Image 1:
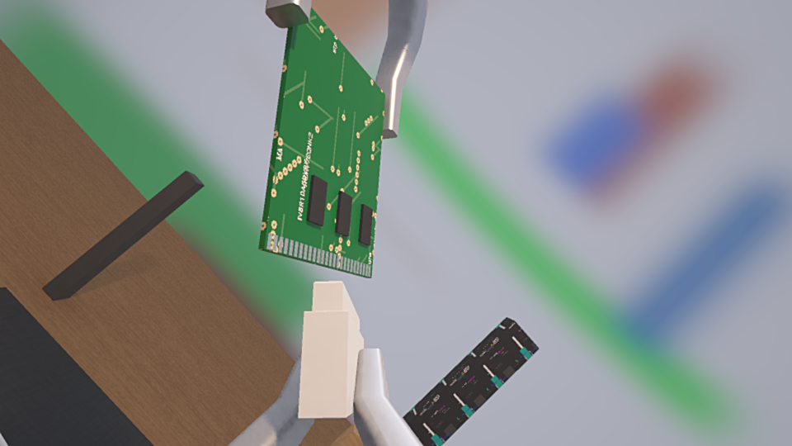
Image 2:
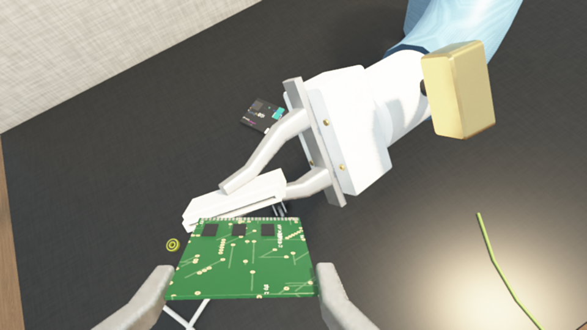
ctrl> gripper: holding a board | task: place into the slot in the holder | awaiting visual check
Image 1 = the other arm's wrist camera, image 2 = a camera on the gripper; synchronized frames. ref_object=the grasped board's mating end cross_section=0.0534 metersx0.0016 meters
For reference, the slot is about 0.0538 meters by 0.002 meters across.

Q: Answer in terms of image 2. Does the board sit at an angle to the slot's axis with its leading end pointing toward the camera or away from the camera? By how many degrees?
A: away, 8.1°
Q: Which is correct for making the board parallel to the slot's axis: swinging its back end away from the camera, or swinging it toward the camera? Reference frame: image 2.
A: away
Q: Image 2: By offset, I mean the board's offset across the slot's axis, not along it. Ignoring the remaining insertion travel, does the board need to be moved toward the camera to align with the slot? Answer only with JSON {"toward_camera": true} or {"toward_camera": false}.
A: {"toward_camera": false}
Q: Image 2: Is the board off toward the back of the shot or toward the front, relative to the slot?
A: Toward the front
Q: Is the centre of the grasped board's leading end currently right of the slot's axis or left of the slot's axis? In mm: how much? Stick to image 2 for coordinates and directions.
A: right, 10.9 mm
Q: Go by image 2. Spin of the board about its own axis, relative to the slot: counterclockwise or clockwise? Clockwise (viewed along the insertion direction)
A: clockwise
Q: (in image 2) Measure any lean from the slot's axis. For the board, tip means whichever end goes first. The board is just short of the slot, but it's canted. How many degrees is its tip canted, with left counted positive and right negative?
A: +3.2°
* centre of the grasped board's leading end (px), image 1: [325, 267]
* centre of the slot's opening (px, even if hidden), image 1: [341, 303]
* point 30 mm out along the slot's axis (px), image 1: [344, 207]
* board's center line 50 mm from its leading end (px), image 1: [342, 99]
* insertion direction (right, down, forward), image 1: [0.01, 0.94, -0.35]
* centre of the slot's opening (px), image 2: [231, 212]
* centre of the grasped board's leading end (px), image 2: [250, 218]
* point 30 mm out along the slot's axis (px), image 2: [219, 244]
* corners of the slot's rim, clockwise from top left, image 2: [188, 225], [274, 196], [275, 199], [189, 228]
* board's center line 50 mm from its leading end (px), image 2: [245, 271]
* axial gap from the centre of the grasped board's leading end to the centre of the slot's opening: 8.0 mm
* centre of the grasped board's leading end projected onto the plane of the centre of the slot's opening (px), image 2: [251, 211]
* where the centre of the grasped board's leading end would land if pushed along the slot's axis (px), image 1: [324, 296]
